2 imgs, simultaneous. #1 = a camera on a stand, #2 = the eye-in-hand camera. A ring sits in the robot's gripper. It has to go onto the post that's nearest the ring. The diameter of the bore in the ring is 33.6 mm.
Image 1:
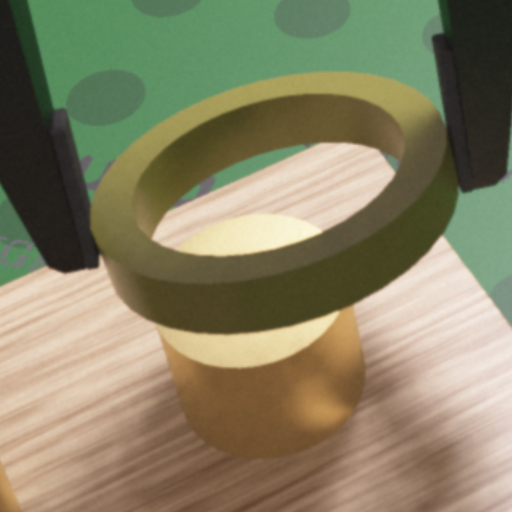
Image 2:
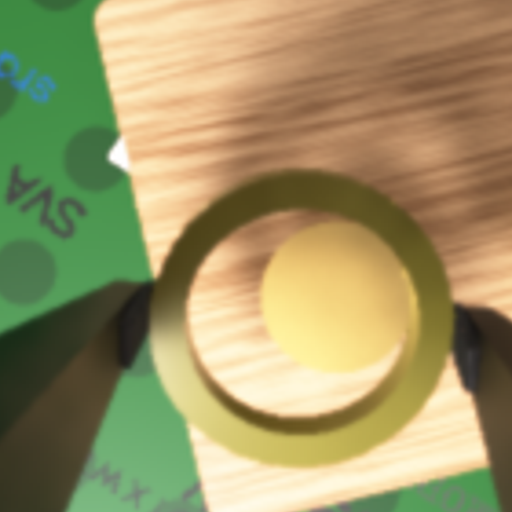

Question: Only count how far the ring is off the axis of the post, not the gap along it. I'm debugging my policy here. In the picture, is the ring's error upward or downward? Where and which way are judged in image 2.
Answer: Downward
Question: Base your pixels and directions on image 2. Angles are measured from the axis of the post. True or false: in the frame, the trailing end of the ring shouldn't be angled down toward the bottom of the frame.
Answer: True
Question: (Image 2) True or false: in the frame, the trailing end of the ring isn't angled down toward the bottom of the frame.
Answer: False
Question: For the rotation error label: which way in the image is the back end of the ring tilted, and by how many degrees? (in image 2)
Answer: Right, 3°
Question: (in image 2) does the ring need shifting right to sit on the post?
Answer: yes
